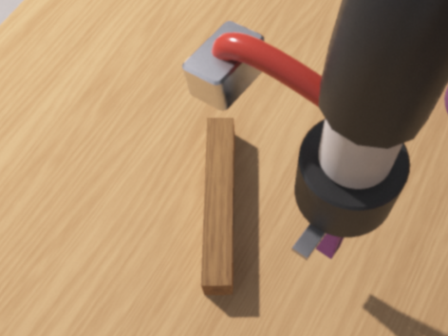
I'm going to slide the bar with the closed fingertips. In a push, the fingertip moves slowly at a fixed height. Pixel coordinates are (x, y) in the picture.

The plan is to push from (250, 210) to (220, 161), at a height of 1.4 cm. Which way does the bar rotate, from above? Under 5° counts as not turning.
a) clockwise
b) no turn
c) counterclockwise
c
